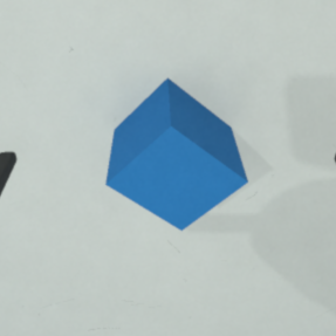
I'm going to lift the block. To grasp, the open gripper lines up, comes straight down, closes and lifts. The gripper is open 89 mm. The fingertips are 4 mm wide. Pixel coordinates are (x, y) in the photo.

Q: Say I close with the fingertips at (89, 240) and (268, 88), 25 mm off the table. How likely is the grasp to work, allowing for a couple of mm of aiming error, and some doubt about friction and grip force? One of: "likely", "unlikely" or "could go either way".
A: likely
